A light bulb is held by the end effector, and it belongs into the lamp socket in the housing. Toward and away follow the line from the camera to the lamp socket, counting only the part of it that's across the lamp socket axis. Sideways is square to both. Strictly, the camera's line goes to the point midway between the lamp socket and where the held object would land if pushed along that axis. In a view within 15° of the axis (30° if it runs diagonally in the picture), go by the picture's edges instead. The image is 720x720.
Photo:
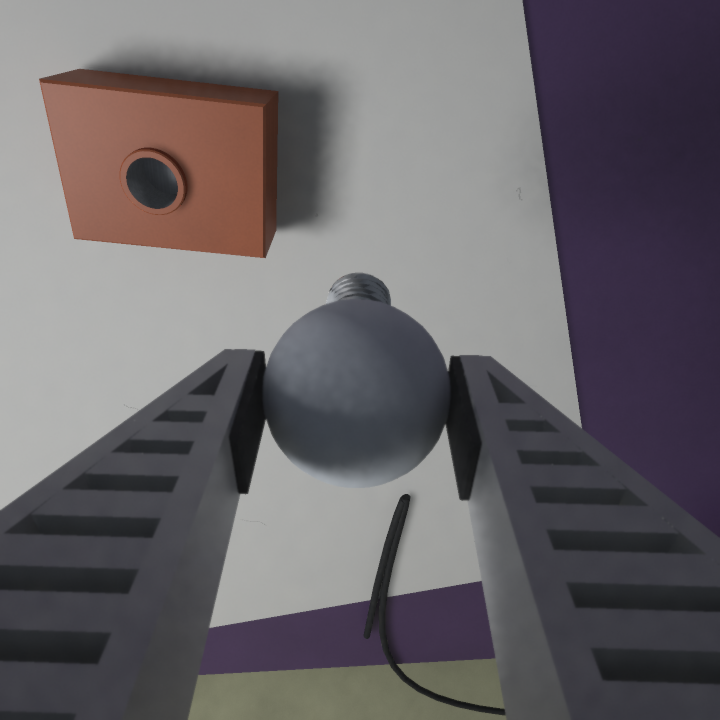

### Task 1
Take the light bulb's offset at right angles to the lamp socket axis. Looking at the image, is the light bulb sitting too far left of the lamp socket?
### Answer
No
